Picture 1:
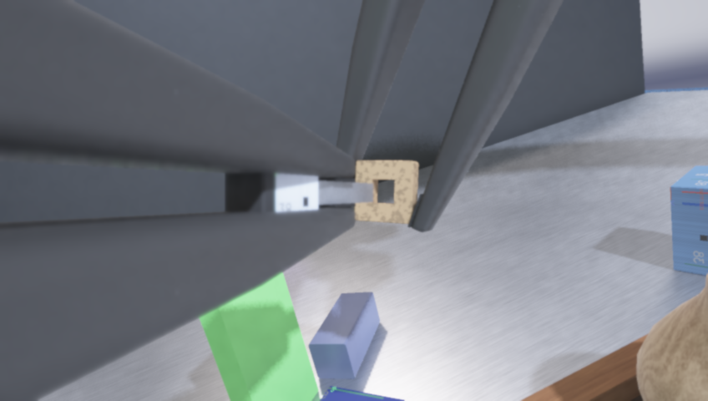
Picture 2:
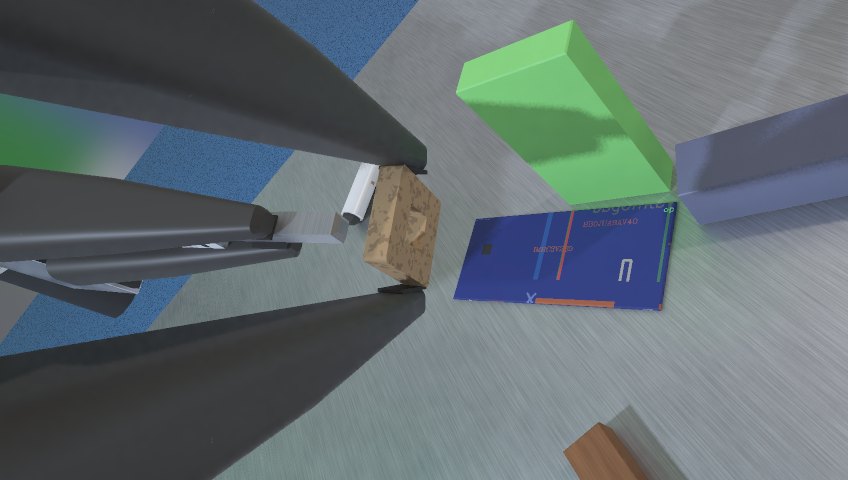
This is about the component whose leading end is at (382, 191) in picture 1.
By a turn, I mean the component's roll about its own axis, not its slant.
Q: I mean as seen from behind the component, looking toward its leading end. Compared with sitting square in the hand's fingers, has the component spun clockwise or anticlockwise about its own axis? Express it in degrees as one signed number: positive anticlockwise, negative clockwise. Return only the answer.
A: -20
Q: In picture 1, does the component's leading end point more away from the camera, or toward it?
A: Toward
